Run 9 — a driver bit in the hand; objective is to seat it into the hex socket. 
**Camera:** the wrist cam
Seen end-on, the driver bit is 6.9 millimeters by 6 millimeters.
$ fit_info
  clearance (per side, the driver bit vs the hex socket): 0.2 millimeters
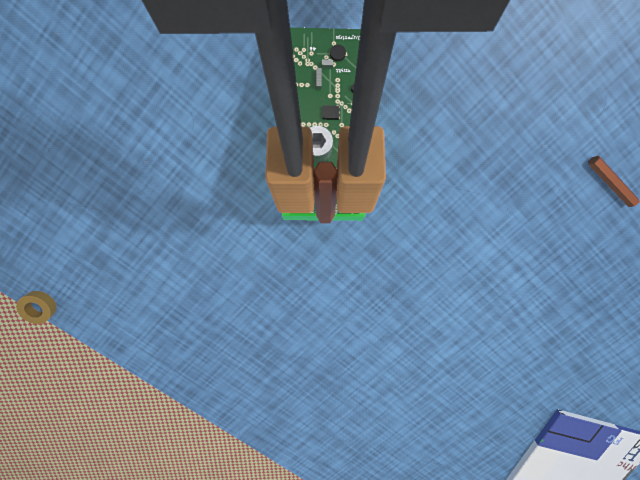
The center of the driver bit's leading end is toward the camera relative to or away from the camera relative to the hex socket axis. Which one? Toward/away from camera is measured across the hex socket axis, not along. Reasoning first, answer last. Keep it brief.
Tip at (325, 216), hex socket at (317, 140)
Gap along the axis ≈ 10.8 mm
Pushed straight in, it lands at (324, 221)
Its miss has a component of 79.7 px toward the camera
Scale that way ≈ 2.43 px/mm
Offset = 79.7 / 2.43 = 32.8 mm
=> toward
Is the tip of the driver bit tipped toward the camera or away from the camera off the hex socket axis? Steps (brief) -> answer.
If it were straight, the driver bit would be seen about 12° from end-on
It's seen about 17° from end-on
Its back end leans 17 - 12 = 5° away from the camera, so its tip points toward the camera
=> toward
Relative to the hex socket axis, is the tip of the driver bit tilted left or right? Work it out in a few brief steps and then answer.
Tip at (325, 216)
30 mm back along its center line: (325, 185)
If it were straight, that would be at (329, 195)
The difference has a component of 5.5 px left
At about 3.45 px/mm, that's 5.5 / 3.45 = 1.6 mm
Its back end leans asin(1.6 / 30) = 3° that way, so its tip points right
=> right
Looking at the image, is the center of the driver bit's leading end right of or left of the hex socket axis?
right
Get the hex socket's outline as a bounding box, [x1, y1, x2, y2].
[308, 133, 325, 148]
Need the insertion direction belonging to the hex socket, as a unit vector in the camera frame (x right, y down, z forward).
[-0.03, 0.14, 0.99]
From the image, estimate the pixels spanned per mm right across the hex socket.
2.5
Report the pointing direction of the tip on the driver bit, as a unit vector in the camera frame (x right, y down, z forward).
[0.01, 0.24, 0.97]
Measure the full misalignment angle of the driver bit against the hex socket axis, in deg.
6°
